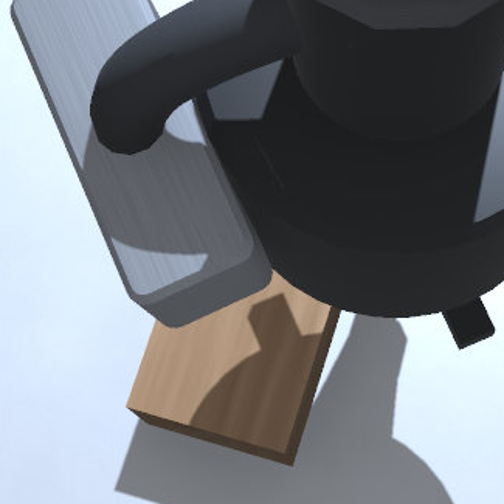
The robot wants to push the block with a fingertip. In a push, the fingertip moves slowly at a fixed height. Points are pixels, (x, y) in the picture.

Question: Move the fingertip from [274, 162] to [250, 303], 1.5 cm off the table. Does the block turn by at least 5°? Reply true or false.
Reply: false
